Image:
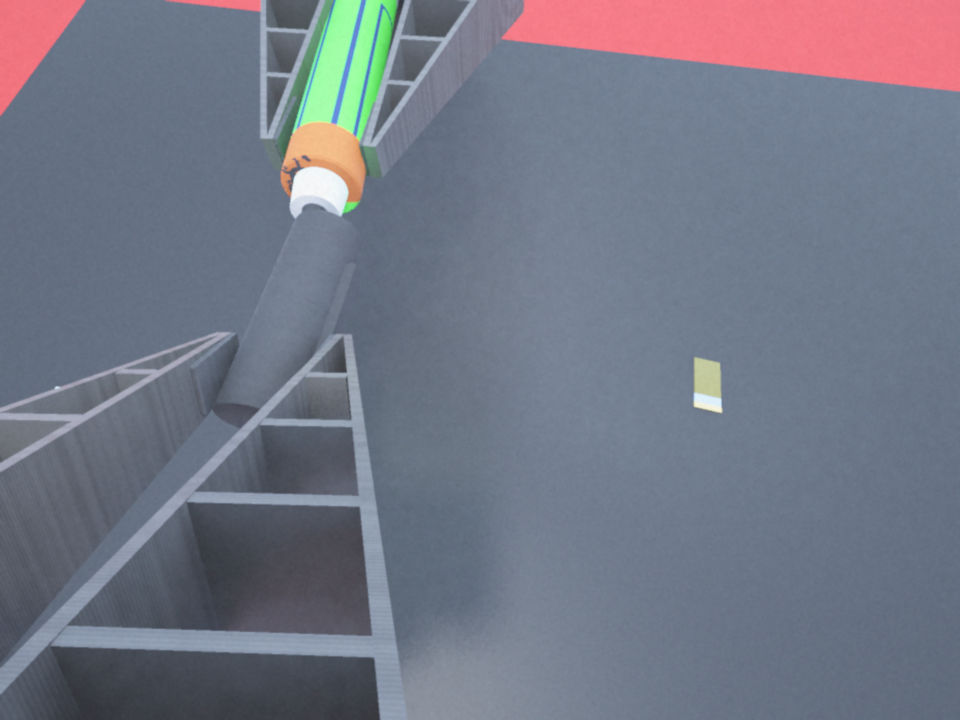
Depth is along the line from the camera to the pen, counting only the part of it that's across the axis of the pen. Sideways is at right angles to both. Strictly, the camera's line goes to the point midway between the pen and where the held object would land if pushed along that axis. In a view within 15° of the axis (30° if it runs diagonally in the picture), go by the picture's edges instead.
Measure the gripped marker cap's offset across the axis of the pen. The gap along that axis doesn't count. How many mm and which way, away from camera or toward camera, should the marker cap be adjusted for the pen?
2.0 mm away from the camera.
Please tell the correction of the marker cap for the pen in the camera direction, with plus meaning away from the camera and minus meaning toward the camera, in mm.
+2.0 mm
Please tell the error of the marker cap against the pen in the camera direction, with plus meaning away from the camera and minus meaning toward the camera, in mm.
-2.0 mm
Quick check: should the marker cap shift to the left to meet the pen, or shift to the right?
It should shift to the left.
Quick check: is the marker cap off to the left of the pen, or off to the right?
It's off to the right.
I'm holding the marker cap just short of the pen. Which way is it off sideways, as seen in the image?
Right.
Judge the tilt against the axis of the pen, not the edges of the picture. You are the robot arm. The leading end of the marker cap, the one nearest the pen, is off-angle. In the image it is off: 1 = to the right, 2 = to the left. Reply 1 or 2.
1
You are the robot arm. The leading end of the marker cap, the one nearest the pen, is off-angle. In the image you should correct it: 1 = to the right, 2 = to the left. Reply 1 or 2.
2
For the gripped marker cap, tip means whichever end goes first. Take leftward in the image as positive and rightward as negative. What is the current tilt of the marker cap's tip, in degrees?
-7°
